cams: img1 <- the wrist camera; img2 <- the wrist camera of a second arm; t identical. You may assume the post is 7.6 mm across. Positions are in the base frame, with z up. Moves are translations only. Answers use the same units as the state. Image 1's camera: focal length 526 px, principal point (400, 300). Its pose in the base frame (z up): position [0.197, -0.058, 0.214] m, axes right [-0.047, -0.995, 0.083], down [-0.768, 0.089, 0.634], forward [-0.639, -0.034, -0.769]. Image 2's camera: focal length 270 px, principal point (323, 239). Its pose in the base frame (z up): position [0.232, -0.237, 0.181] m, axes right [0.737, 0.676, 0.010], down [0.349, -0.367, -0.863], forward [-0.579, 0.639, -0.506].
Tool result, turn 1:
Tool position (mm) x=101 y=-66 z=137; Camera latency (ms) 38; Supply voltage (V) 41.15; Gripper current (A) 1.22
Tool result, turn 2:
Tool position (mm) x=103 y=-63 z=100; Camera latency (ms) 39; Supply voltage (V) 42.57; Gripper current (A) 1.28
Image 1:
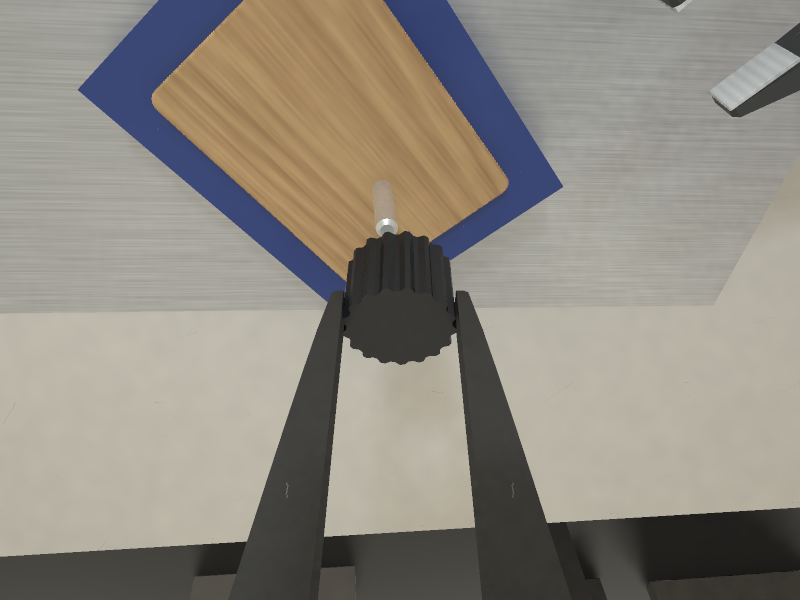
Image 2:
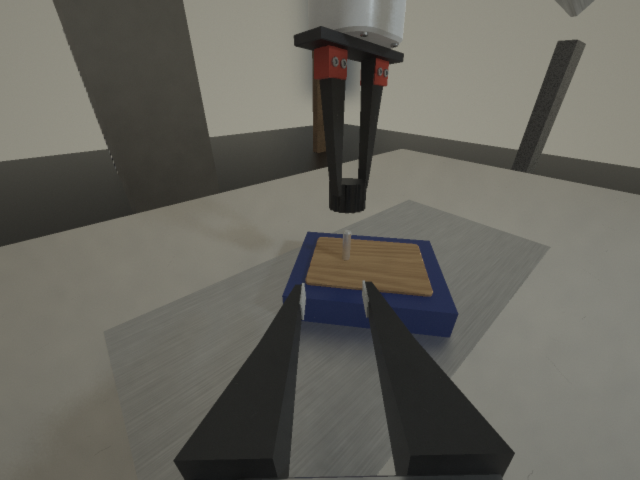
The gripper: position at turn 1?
x=101 y=-66 z=137
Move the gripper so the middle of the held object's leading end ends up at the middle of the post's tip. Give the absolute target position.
x=103 y=-61 z=77
